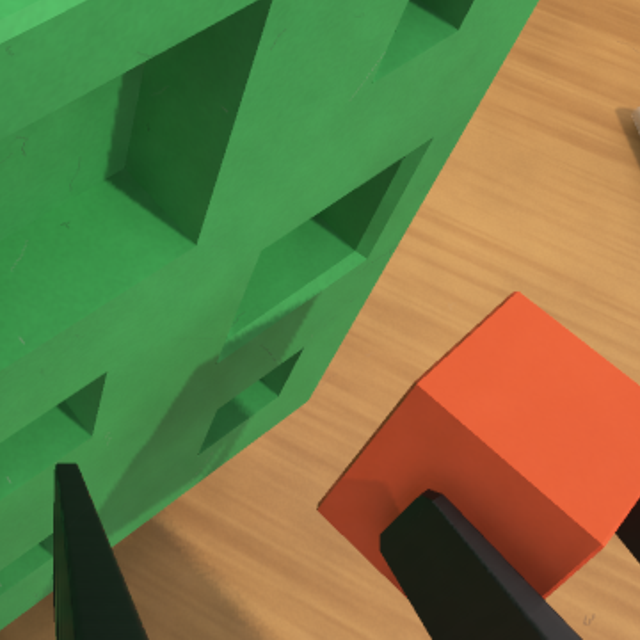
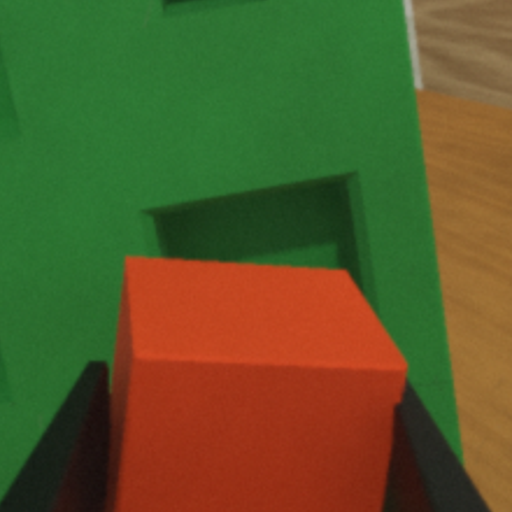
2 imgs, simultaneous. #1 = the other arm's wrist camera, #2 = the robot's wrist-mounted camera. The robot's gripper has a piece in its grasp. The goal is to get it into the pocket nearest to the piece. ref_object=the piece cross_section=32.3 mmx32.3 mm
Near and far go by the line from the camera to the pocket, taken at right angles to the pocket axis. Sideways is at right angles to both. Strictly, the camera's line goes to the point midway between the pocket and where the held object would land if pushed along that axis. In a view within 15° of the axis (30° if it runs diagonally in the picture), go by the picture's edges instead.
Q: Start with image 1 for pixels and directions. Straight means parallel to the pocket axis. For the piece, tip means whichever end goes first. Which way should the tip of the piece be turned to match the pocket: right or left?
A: Right
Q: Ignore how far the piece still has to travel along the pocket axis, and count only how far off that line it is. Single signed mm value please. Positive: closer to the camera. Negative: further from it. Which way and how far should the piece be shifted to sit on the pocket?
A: -7.2
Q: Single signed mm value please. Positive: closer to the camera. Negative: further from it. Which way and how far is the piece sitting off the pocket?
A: 7.2
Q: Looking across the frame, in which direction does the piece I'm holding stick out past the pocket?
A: To the left.
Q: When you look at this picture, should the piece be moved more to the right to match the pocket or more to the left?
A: right
